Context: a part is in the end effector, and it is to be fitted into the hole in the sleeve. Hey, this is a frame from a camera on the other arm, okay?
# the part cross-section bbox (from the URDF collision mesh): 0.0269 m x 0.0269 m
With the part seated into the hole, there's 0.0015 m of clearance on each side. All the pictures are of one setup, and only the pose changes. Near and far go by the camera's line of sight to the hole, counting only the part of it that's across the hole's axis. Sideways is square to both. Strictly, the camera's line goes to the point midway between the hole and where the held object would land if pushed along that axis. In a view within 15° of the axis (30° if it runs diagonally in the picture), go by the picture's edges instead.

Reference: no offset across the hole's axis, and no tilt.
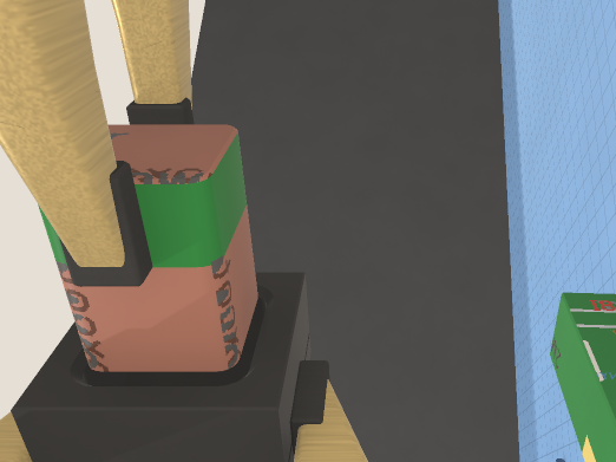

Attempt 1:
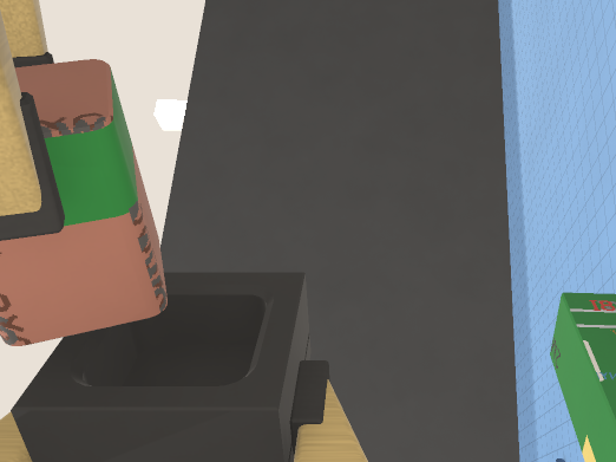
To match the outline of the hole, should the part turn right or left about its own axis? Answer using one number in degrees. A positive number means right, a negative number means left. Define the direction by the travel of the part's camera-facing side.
-19

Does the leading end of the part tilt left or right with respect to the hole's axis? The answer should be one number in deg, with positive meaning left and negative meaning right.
-4

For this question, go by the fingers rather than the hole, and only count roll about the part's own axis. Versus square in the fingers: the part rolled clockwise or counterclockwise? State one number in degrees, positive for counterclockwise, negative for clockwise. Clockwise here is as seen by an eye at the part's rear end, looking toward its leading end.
-2
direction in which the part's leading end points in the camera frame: [0.00, 0.76, 0.65]

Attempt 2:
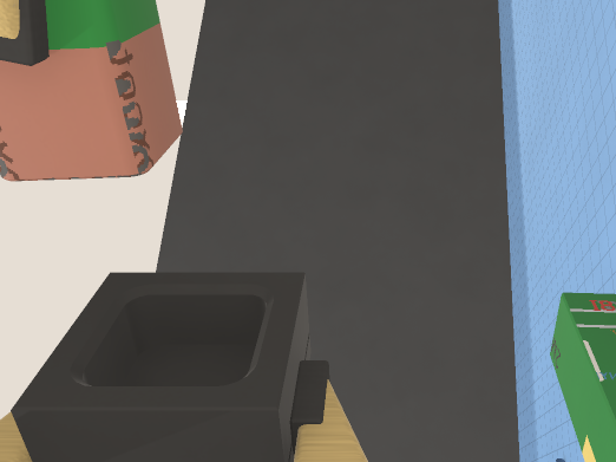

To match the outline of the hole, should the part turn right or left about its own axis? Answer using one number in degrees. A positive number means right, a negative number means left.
0

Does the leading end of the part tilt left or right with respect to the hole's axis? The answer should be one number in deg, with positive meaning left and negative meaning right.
-2
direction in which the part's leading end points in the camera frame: [0.04, 0.85, 0.52]

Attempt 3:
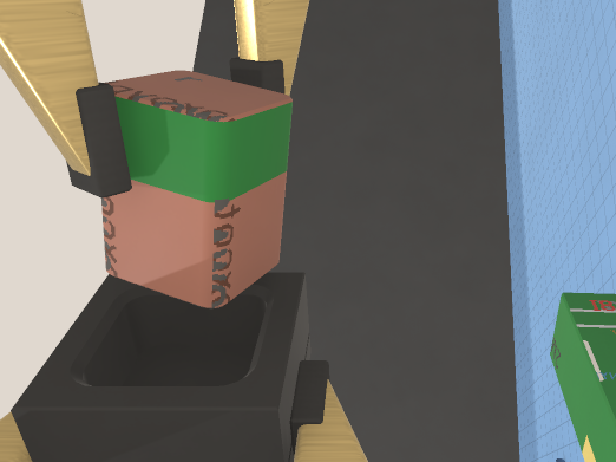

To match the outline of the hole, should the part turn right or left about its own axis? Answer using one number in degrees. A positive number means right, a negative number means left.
21

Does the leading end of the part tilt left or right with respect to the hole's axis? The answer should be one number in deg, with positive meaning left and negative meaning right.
9

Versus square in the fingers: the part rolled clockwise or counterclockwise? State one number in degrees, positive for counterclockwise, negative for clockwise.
19
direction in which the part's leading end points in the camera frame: [-0.15, 0.87, 0.47]
